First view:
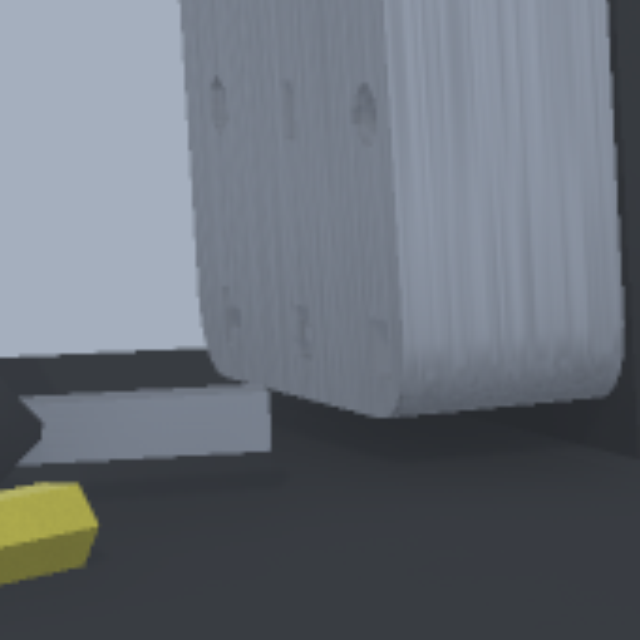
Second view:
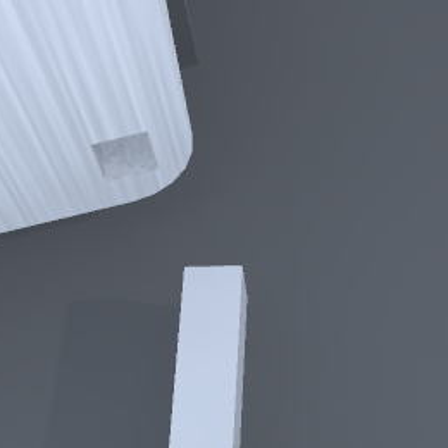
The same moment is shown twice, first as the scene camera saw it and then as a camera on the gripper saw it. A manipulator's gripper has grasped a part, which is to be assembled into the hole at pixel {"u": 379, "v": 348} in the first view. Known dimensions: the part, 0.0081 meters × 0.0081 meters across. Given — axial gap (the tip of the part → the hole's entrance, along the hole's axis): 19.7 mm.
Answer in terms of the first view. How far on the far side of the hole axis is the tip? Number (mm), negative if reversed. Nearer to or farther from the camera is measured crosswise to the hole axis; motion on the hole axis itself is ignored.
-8.4
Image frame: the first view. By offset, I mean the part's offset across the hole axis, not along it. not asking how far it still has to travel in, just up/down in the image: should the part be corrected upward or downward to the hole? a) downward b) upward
b
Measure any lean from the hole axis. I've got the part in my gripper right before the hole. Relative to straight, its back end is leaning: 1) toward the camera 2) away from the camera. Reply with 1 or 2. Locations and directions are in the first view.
2
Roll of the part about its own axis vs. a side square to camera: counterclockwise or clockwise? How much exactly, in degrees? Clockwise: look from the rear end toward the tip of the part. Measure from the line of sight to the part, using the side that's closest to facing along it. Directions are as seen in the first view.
Unclear from this view: somewhere between 25.0° clockwise and 5.0° counterclockwise. I'd look again from closer, or from another side.
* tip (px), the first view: x=267, y=417
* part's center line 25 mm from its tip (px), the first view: x=83, y=427
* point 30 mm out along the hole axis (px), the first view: x=172, y=367
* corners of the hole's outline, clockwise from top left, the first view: x=368, y=317, x=387, y=321, x=391, y=380, x=371, y=376
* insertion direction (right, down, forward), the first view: [0.94, -0.09, 0.34]
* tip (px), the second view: x=216, y=280
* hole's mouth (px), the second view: x=126, y=157
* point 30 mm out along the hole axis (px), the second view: x=152, y=333
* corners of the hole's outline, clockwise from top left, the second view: x=90, y=145, x=147, y=131, x=159, y=169, x=106, y=182
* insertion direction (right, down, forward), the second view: [-0.15, -0.90, 0.42]
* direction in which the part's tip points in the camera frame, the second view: [0.07, -0.91, 0.40]
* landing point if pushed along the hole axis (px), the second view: x=195, y=173
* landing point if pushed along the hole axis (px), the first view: x=404, y=403
